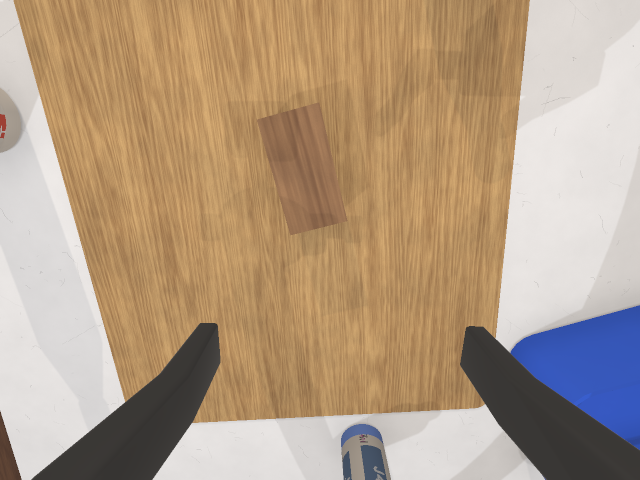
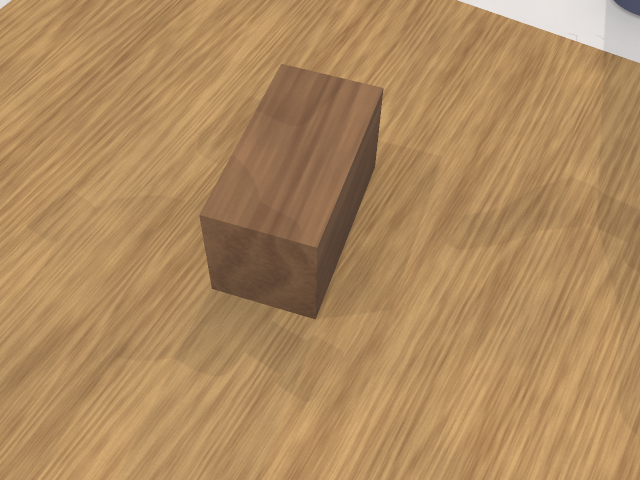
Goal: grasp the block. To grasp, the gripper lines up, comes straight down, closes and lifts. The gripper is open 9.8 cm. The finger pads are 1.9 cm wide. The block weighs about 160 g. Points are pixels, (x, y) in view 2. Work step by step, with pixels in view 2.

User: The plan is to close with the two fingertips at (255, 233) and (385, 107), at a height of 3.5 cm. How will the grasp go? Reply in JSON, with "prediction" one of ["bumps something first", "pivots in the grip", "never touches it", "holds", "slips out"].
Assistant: Way in: a finger hits the block at (233, 195).
Answer: {"prediction": "bumps something first"}
